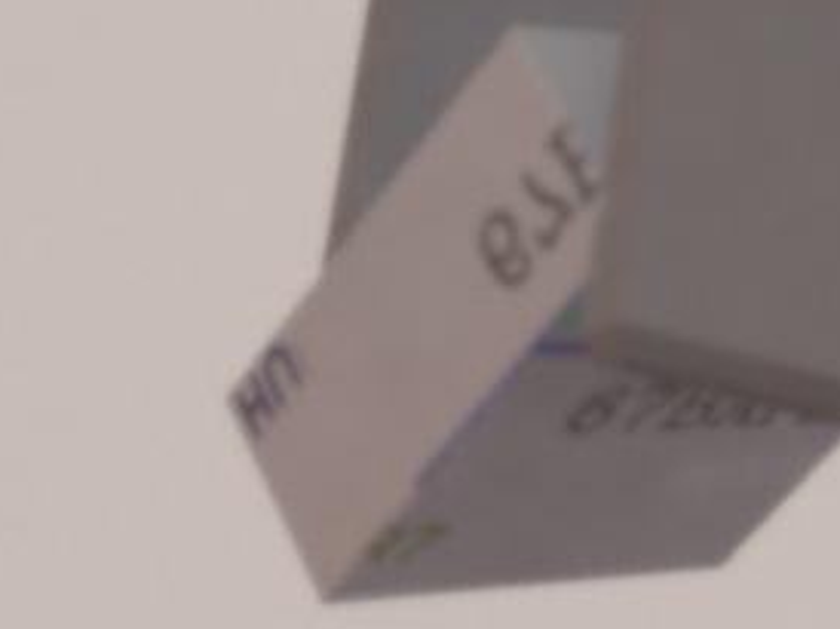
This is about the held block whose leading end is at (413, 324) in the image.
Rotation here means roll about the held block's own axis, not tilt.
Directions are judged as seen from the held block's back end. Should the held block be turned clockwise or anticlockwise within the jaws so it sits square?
Anticlockwise
